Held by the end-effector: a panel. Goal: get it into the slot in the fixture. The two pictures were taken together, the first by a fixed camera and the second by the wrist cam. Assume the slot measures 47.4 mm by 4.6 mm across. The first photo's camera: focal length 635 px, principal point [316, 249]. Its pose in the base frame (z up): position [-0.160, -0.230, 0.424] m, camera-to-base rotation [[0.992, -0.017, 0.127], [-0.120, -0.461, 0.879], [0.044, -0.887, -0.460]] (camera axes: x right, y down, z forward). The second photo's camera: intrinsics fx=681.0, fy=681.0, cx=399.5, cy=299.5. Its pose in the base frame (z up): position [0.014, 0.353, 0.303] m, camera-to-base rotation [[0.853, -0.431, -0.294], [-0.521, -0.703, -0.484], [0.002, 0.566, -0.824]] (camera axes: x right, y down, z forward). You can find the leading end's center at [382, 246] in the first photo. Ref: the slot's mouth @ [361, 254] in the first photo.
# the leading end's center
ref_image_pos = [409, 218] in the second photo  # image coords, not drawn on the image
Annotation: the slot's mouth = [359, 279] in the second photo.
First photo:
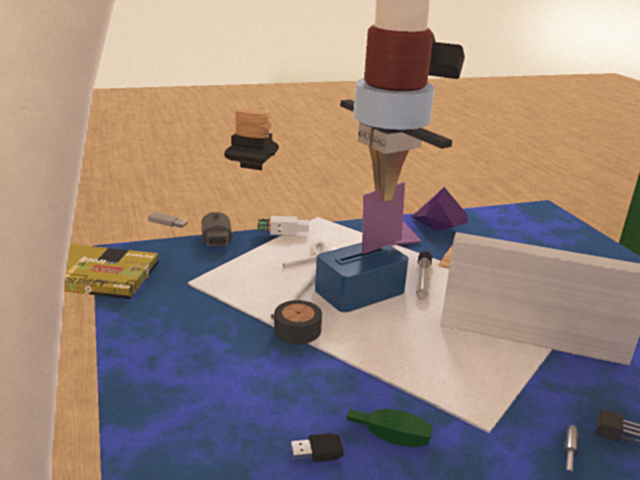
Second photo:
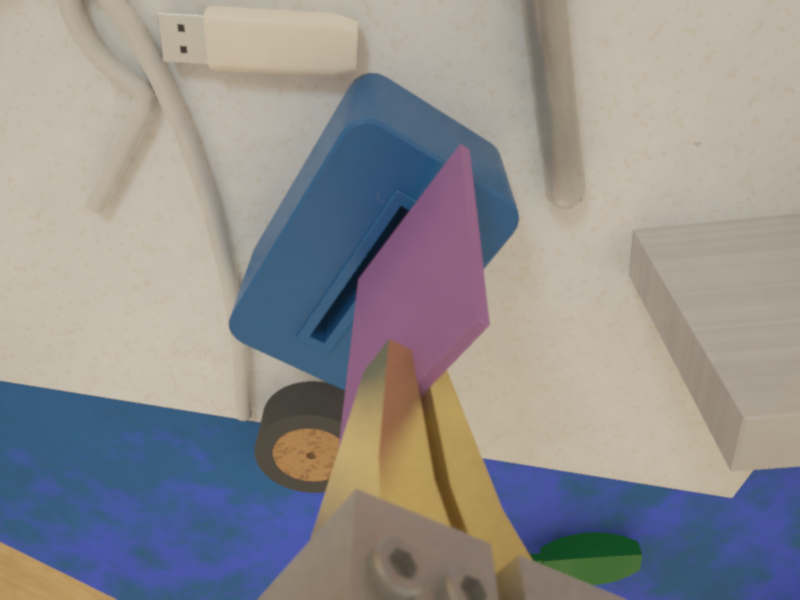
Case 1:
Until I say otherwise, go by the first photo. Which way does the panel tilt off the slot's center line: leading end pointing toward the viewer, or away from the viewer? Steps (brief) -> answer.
If it were straight, the panel would be seen about 63° from end-on
It's seen about 59° from end-on
Its back end leans 63 - 59 = 4° toward the viewer, so its leading end points away from the viewer
Final answer: Away
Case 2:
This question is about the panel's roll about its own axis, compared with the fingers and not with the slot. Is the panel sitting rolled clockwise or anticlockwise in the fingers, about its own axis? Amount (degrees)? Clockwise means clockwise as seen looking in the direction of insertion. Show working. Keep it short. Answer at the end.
Across its leading end, its midline runs from [362, 253] to [400, 239]
Square in the fingers, that would run from [362, 253] to [400, 239]
So it's rolled about 0°
Final answer: 0 degrees
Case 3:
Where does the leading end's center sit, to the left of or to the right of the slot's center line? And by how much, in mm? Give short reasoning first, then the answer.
Leading end at [382, 246], slot at [361, 254]
Gap along the axis ≈ 2.8 mm
Pushed straight in, it lands at [381, 249]
Its miss has a component of 19.5 px to the right
Scale that way ≈ 1.08 px/mm
Offset = 19.5 / 1.08 = 18.1 mm
Final answer: Right, 18.1 mm
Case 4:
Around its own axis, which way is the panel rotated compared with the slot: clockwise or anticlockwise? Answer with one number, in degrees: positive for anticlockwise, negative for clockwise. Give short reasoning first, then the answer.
Across its leading end, its midline runs from [362, 253] to [400, 239]
Matched to the slot, that would run from [362, 253] to [400, 239]
So it's rolled about 0°
Final answer: 0
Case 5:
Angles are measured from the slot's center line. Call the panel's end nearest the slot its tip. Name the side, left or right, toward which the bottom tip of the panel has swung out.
right
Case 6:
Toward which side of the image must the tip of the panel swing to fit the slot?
Left
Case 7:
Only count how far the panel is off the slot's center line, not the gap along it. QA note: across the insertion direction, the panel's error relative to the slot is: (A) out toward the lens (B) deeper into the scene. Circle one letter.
B
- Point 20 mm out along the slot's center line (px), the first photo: [363, 234]
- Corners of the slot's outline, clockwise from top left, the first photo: [339, 259], [380, 247], [383, 249], [342, 261]
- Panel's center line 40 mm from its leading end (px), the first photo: [383, 208]
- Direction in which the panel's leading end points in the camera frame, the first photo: [0.01, 0.86, 0.52]
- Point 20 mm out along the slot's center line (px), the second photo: [356, 325]
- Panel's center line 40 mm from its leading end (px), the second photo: [407, 328]
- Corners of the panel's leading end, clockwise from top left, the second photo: [460, 143], [469, 149], [366, 282], [358, 278]
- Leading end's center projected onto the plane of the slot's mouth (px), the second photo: [409, 213]
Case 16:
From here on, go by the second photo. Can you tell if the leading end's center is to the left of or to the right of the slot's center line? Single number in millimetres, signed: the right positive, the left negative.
+12.0
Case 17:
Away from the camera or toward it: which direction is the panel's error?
Toward the camera.
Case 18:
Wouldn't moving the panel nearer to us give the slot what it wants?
No
